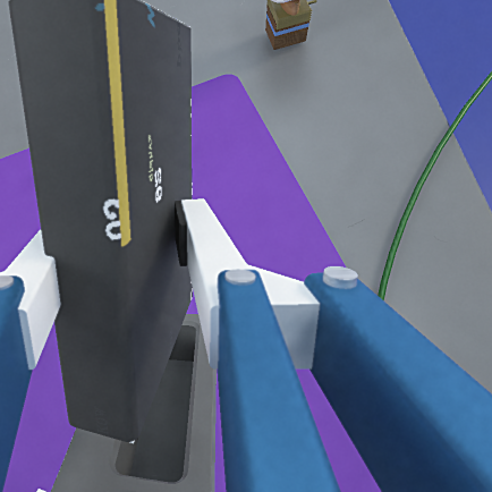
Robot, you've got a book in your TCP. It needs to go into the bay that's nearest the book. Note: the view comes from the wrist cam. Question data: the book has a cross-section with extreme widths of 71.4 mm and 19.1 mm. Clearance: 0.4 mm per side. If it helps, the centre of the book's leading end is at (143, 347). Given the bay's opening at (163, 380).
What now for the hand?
Tilt the book's back end 3° left, pivoting on its leading end. Roll it 7° counterclockwise, as seen from its back end. Shift the book 5.6 mm right and 9.0 mm farther from the camera. Then push it straight in.
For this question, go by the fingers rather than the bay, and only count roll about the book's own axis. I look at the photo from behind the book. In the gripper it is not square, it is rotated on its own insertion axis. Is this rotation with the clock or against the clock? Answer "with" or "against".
with
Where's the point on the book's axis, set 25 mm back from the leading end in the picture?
(139, 278)
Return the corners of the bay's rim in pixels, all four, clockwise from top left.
(152, 321), (196, 323), (181, 480), (111, 469)
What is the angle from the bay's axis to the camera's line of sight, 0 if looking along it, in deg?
47
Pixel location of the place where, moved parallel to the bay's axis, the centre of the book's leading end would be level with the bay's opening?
(149, 401)
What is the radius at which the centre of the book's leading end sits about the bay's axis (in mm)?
10.5
